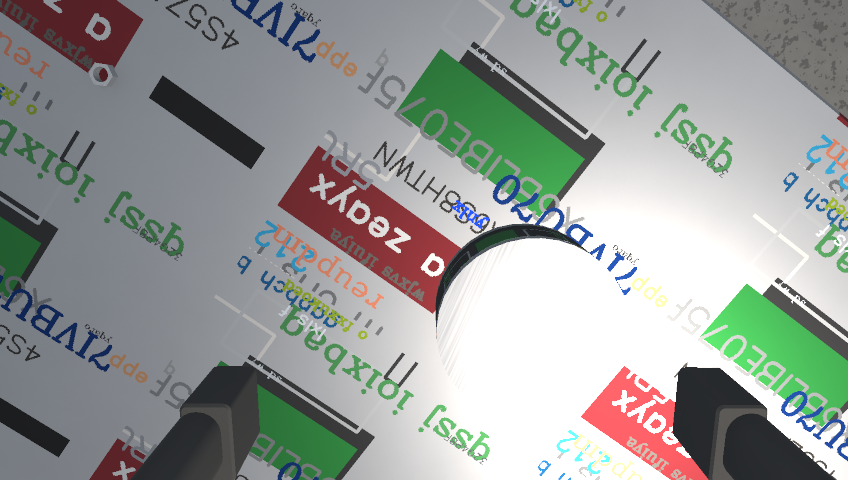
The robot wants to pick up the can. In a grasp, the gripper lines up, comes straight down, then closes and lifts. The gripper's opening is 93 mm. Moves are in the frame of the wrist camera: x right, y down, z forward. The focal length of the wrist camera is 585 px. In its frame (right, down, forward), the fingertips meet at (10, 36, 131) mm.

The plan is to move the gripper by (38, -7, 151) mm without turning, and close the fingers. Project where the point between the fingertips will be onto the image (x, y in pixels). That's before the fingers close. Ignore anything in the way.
(522, 300)

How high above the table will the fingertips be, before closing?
9 mm

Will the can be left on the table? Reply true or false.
false
